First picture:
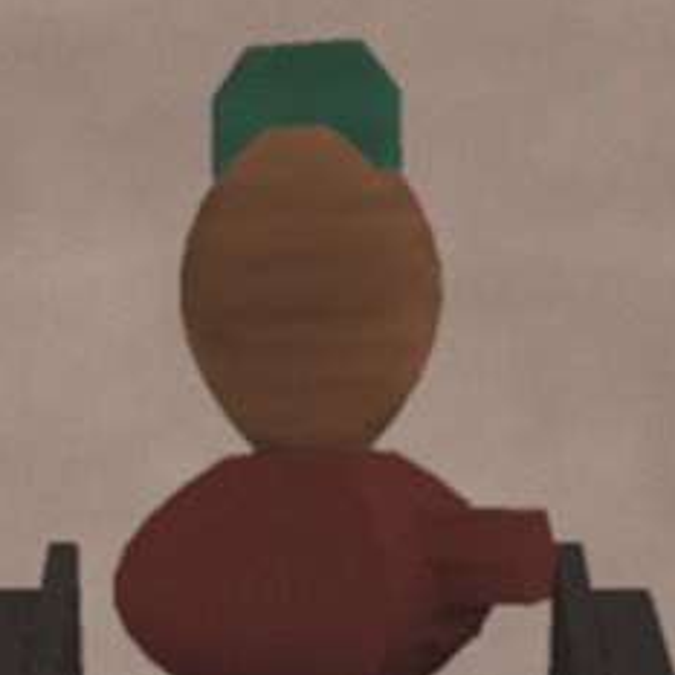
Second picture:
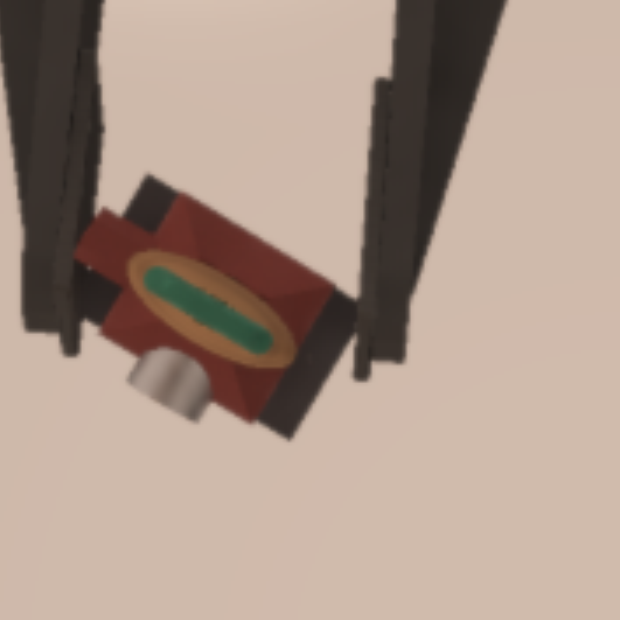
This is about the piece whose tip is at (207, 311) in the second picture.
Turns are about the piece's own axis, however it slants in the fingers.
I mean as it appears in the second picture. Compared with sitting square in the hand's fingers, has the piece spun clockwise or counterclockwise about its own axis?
Clockwise
